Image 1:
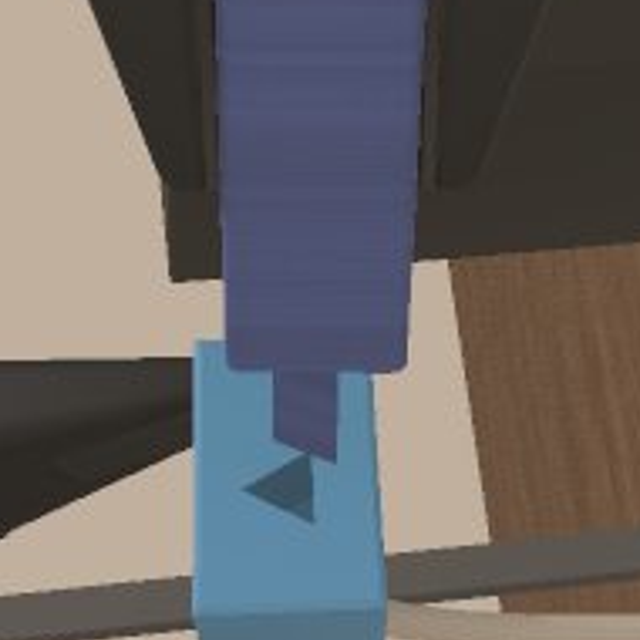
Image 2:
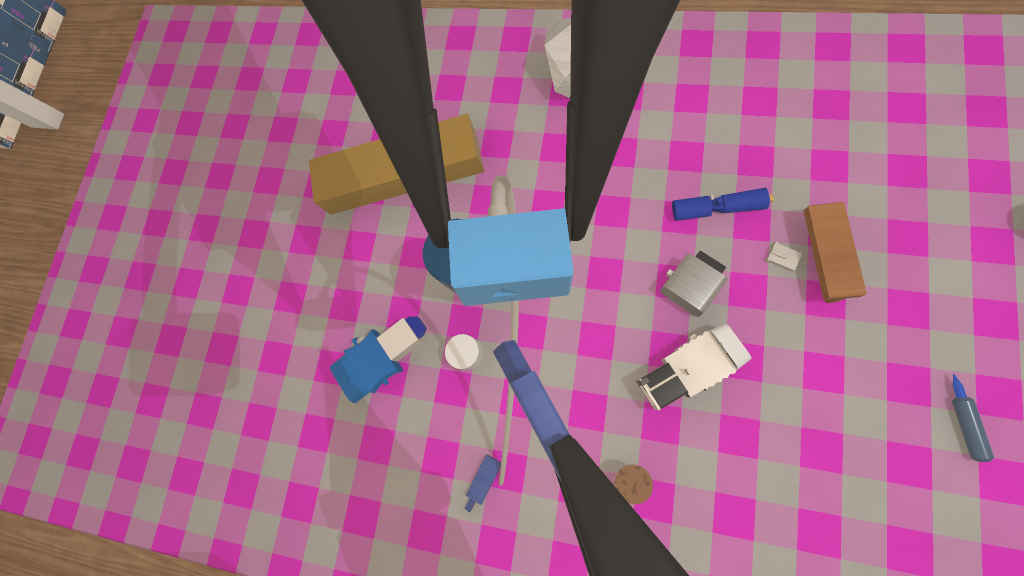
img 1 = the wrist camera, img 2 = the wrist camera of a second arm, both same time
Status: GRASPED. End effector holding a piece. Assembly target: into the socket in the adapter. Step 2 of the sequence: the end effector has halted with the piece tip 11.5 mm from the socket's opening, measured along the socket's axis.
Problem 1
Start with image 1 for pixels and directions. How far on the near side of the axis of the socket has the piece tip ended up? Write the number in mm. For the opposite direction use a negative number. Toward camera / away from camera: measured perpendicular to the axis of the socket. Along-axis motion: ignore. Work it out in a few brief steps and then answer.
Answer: Image 1: tip at [315, 441], socket at [288, 487]
Image 2: tip at [503, 344], socket at [504, 293]
Let g be the gap along the axis, d the offset away from image 1's camera, and s the offset to the right in image 1
s ≈ 2.4 mm
In image 1 it looks 3.5 mm out along the axis: 0.43 g + 0.9 d - 0.02 s = 3.5
In image 2 it looks 11.7 mm out along the axis: 0.96 g - 0.02 d + 0.29 s = 11.7
Solving: g = 11.4 mm, d = -1.5 mm
Answer: 1.5

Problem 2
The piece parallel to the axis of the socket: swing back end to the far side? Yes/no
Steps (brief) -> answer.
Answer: Tip at [315, 441]
30 mm back along its center line: [319, 105]
If it were straight, that would be at [308, 226]
The difference has a component of 143.0 px to the far side
At about 12.04 px/mm, that's 143.0 / 12.04 = 11.9 mm
Its back end leans asin(11.9 / 30) = 23° that way, so its tip points to the near side
Answer: no

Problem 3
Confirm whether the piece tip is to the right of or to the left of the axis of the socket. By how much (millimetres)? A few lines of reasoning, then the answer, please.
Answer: Tip at [315, 441], socket at [288, 487]
Gap along the axis ≈ 11.5 mm
Pushed straight in, it lands at [317, 502]
Its miss has a component of 27.4 px right
Scale that way ≈ 11.55 px/mm
Offset = 27.4 / 11.55 = 2.4 mm
Answer: 2.4 mm right
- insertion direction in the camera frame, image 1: [0.02, 0.52, 0.85]
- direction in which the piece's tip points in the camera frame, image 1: [-0.01, 0.82, 0.58]
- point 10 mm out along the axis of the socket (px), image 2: [508, 335]
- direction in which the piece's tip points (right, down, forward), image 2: [-0.48, -0.84, 0.25]
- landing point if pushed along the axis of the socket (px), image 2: [499, 296]
